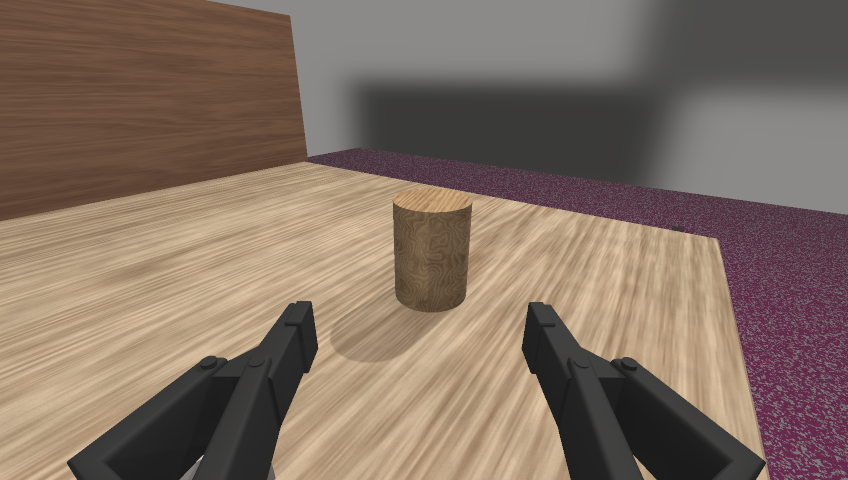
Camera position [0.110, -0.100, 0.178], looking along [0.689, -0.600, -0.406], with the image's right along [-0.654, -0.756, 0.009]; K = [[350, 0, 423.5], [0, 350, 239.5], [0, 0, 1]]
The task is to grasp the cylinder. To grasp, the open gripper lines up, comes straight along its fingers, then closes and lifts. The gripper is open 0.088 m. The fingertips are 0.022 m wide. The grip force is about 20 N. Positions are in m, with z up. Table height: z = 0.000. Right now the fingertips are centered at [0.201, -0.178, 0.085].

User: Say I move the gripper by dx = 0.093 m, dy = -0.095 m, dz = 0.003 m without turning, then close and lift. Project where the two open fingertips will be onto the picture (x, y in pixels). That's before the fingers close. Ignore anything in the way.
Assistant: [378, 213] and [493, 214]

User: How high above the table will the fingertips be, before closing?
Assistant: 0.088 m

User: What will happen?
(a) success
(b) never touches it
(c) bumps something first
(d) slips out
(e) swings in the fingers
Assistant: d

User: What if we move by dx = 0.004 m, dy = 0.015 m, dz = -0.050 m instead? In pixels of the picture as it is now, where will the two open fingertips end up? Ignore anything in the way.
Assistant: [294, 422] and [485, 422]

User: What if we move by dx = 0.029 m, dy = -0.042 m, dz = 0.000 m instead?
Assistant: [363, 269] and [523, 269]
